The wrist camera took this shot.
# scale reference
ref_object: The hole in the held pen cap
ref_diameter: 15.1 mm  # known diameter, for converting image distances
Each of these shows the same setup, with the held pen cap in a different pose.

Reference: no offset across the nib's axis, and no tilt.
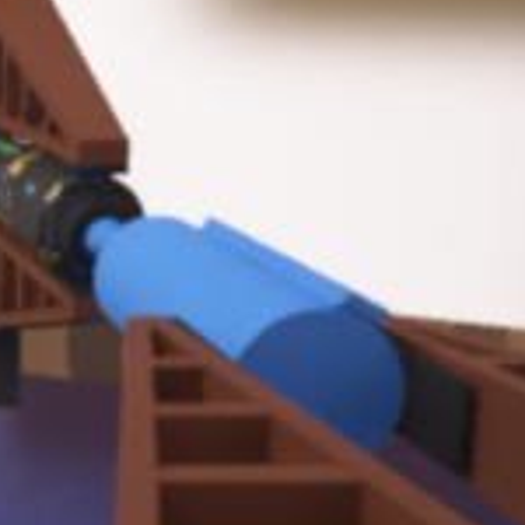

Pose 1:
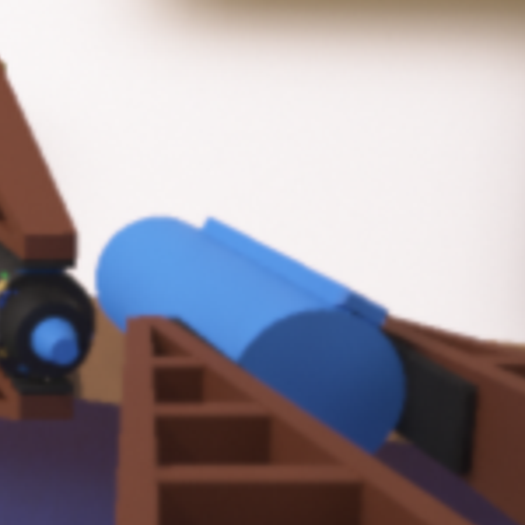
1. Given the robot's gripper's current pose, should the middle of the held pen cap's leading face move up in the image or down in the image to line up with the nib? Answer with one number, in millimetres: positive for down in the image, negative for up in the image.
14.1
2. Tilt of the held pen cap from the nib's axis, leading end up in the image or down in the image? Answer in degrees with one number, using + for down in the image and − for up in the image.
0
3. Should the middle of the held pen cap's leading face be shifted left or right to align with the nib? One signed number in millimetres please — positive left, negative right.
11.3
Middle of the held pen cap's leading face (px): x=156, y=276
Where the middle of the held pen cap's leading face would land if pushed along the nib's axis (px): x=139, y=264
